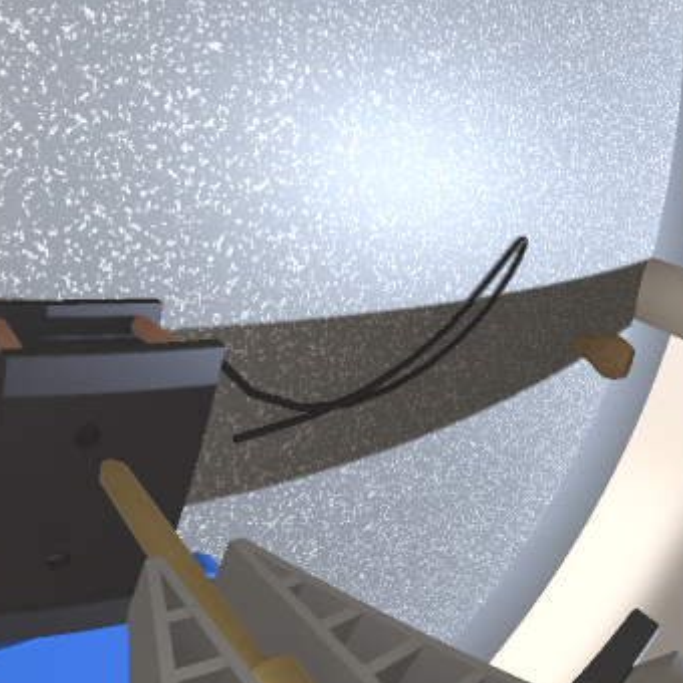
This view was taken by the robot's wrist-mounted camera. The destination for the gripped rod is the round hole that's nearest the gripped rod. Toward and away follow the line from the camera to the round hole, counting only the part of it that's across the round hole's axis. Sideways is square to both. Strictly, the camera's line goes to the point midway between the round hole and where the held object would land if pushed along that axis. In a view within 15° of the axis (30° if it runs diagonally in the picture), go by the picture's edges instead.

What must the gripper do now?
It's lined up and straight, so push it straight in.
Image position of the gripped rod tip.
(107, 465)
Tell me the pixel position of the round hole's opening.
(87, 436)
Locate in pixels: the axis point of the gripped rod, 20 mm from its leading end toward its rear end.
(152, 531)
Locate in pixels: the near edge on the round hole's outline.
(80, 426)
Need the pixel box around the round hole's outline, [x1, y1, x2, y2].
[72, 422, 101, 449]
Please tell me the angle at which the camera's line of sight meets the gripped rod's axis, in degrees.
41
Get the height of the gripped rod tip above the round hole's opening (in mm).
11
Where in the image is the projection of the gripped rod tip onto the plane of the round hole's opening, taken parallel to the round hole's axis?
(87, 436)
